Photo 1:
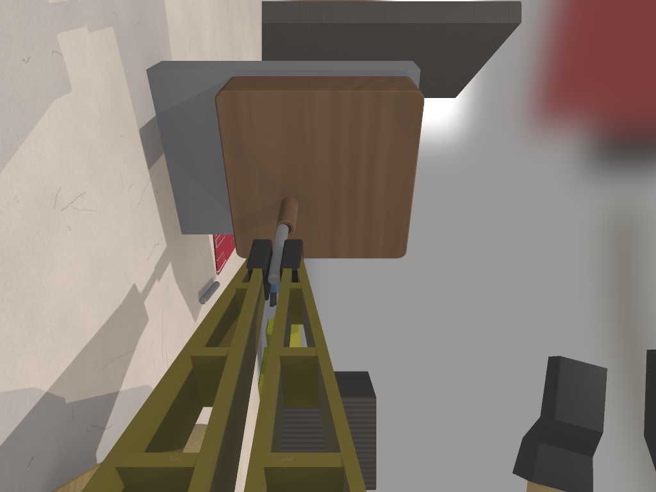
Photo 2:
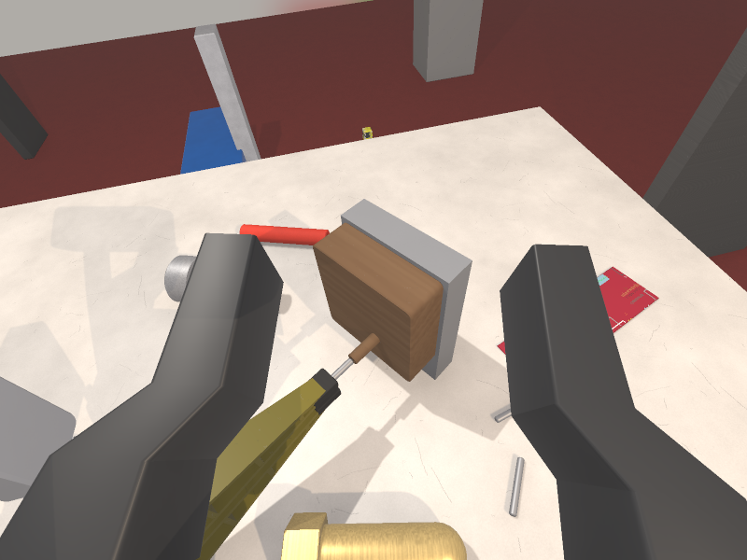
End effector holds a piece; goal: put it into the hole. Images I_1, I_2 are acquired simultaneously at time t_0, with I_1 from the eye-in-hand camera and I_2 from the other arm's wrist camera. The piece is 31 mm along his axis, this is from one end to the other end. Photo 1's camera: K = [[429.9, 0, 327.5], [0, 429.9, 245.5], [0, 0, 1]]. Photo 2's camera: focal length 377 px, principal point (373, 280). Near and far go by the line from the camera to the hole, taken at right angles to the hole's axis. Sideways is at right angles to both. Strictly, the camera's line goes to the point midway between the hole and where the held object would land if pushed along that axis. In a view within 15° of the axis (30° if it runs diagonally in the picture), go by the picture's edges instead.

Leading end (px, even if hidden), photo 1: (283, 228)
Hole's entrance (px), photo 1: (285, 229)
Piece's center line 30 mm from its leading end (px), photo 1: (274, 279)
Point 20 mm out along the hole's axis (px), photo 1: (280, 261)
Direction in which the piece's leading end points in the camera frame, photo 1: [0.00, -0.54, 0.84]
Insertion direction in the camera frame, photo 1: [0.00, -0.54, 0.84]
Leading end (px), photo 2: (351, 360)
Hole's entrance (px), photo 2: (352, 359)
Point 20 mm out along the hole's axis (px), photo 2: (325, 385)
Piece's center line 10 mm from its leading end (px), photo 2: (338, 372)
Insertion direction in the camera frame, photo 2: [0.69, -0.59, 0.42]
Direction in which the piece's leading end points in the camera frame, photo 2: [0.69, -0.59, 0.42]
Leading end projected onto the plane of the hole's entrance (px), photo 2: (351, 360)
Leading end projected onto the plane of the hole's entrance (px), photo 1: (283, 228)
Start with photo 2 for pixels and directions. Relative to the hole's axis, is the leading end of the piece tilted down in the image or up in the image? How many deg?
0°
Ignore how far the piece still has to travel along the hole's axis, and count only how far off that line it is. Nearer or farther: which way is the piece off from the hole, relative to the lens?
Farther
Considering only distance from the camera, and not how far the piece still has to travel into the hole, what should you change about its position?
Move it closer to the camera
